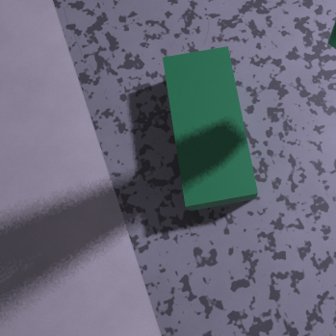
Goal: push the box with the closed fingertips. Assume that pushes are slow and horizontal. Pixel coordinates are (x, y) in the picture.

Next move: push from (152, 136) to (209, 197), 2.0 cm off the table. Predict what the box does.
It slides, and turns counterclockwise by about 20° (seen from above).
